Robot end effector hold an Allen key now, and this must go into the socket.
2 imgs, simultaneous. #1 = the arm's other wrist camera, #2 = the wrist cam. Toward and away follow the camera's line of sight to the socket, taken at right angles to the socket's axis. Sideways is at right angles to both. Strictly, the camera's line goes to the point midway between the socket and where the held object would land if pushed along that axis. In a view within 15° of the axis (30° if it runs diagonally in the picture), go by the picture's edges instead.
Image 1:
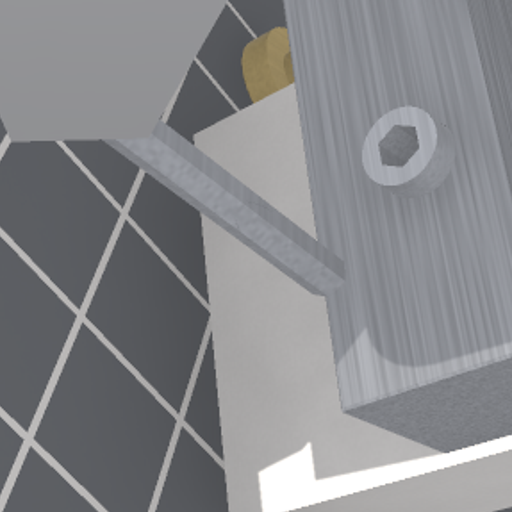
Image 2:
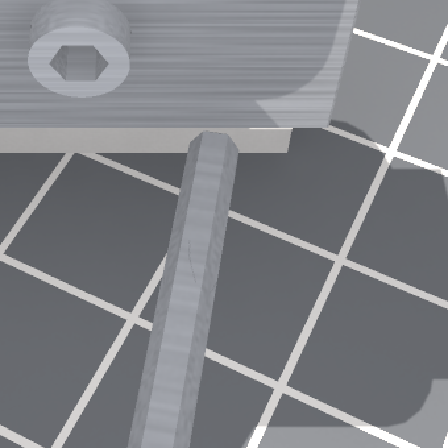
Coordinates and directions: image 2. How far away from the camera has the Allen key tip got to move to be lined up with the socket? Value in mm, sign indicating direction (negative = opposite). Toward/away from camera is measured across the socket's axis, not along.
-12
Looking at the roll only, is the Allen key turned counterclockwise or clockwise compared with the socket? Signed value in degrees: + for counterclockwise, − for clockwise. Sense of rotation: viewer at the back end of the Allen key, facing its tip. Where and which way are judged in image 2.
0
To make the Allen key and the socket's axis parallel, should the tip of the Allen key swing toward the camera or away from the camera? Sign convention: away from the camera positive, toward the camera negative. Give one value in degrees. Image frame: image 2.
+1
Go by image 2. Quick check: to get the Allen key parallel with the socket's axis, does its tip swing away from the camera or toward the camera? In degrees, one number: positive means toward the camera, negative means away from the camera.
-1
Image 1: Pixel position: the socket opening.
[398, 145]
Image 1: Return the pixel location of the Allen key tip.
[330, 279]
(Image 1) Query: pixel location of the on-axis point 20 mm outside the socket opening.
[311, 86]
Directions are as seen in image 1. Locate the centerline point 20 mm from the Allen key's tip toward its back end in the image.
[233, 206]
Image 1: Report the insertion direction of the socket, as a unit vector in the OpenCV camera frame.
[0.69, 0.33, 0.65]
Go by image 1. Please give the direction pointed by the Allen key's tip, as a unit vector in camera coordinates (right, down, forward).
[0.70, 0.48, 0.54]
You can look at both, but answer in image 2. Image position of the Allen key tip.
[214, 143]
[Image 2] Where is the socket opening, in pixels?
[79, 63]
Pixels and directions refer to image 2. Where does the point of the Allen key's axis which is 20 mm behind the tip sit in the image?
[188, 287]
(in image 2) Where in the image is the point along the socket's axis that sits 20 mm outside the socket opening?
[71, 214]
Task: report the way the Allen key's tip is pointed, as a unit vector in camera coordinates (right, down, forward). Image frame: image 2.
[0.19, -0.82, 0.54]
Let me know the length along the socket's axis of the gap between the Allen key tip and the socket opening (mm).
2
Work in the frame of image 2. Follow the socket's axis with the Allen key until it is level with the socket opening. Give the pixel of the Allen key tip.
[214, 133]
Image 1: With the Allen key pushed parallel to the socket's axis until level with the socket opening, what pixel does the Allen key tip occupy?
[336, 282]
